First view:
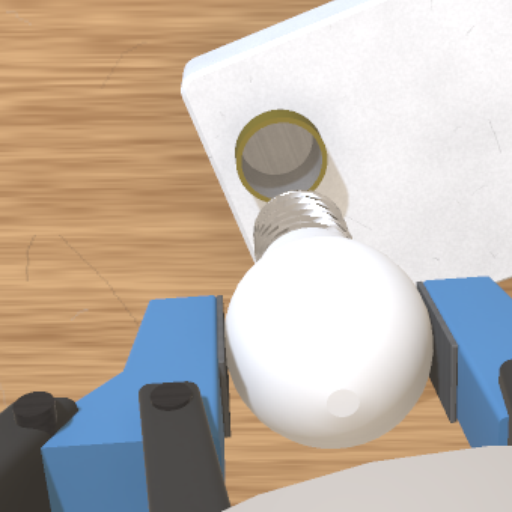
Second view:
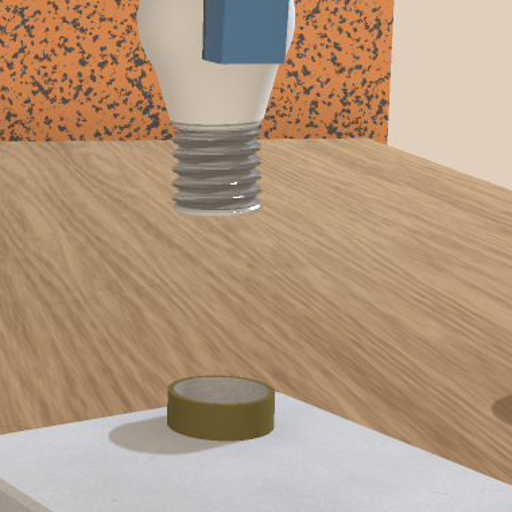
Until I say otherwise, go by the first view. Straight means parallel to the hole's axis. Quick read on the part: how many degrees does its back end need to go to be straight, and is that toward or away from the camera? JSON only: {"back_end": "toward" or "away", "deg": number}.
{"back_end": "toward", "deg": 2}
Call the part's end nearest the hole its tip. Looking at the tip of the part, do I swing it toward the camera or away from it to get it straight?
Away
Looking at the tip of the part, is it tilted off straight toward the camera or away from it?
Toward
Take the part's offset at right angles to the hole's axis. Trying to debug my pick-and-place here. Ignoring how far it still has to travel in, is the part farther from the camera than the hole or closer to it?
Farther
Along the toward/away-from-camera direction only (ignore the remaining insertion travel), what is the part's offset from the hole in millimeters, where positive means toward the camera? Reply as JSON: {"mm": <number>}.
{"mm": -1.7}
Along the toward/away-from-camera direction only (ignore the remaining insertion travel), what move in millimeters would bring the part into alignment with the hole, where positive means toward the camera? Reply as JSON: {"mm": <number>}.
{"mm": 1.7}
